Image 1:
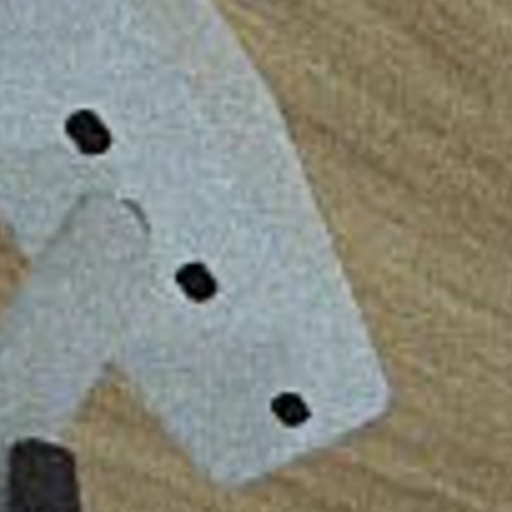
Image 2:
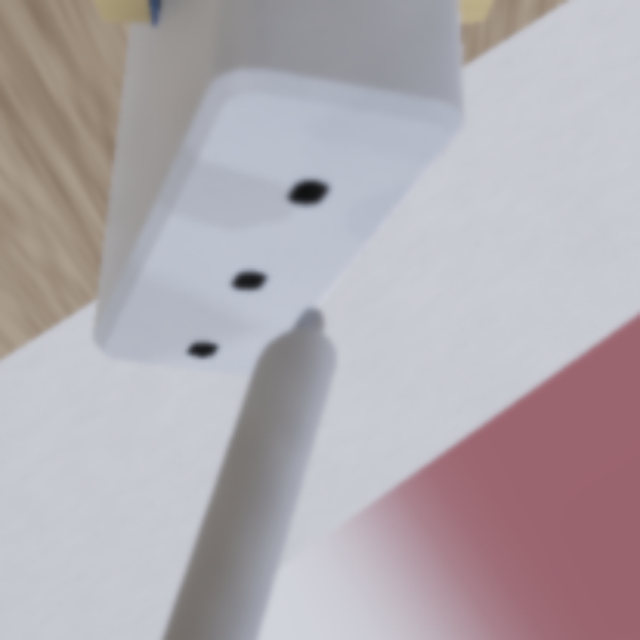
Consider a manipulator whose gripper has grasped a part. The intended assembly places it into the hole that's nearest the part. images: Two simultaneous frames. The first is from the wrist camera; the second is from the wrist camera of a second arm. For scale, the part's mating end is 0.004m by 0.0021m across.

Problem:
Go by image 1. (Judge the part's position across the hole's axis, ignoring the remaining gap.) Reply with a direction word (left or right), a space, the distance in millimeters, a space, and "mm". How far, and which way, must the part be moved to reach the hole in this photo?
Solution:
left 2.2 mm

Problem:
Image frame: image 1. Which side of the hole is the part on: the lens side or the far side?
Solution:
the far side

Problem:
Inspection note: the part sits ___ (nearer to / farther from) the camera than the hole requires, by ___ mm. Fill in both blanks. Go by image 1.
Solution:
Farther from, 2.4 mm

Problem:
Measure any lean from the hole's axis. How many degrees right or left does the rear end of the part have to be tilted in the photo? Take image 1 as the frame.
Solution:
23° right.

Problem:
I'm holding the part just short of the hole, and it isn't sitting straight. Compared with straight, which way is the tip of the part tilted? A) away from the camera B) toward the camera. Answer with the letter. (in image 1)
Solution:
A

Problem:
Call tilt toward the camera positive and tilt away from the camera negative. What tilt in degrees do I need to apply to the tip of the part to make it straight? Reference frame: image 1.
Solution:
+11°

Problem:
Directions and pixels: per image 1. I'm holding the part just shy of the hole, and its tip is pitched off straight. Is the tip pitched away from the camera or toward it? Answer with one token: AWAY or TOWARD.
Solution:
AWAY
